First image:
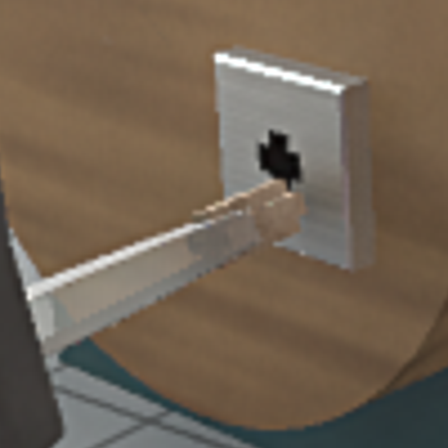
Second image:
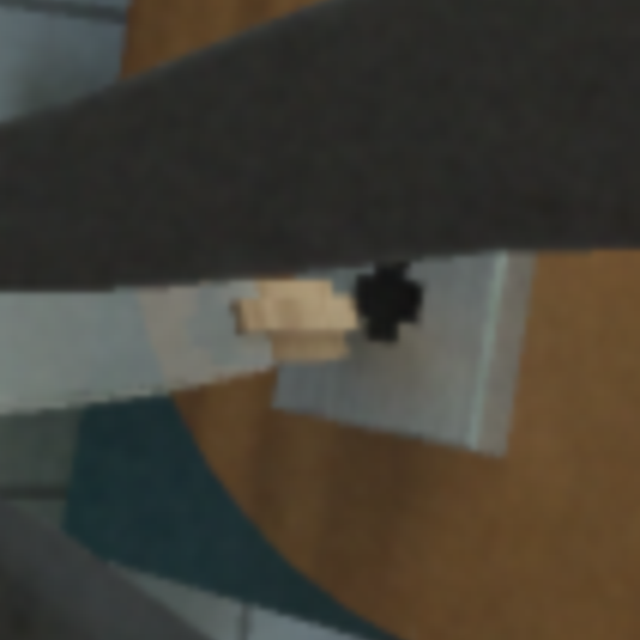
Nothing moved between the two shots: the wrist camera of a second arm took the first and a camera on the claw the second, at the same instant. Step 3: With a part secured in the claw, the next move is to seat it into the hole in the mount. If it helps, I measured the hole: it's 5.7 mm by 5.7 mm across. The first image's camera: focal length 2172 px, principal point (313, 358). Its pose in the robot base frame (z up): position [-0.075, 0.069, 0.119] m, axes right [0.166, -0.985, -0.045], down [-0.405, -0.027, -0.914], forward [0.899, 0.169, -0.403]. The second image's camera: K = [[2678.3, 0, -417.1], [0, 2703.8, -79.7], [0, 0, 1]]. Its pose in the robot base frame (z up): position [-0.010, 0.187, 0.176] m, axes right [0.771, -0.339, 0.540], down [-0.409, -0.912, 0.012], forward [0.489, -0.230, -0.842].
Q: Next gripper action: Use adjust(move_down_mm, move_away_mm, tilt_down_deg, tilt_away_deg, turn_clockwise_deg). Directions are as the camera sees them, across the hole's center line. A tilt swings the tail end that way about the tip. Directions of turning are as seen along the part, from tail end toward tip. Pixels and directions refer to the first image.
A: adjust(-3.9, 0.6, -3, 9, 22)
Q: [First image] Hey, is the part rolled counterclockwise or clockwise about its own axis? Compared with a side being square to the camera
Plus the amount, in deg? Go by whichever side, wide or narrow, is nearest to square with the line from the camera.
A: Hard to tell from this view: probably between 13 degrees clockwise and 17 degrees counterclockwise. I'd look again from closer, or from another side.
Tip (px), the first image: (285, 206)
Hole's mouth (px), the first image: (279, 162)
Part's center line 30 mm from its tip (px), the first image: (52, 313)
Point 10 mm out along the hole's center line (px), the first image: (195, 191)
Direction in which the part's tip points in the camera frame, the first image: [0.61, -0.33, 0.72]
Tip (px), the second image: (327, 321)
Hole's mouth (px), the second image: (386, 298)
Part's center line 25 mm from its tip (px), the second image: (52, 327)
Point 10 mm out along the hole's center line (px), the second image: (284, 274)
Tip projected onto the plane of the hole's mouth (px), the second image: (343, 324)
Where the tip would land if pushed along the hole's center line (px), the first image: (297, 201)
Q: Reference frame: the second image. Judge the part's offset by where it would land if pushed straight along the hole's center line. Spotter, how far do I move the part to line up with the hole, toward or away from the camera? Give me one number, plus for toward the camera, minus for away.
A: +3.1 mm
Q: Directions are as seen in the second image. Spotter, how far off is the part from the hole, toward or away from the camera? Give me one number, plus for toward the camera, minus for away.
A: -3.1 mm
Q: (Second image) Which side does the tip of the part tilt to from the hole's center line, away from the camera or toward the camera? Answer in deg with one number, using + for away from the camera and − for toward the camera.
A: 1
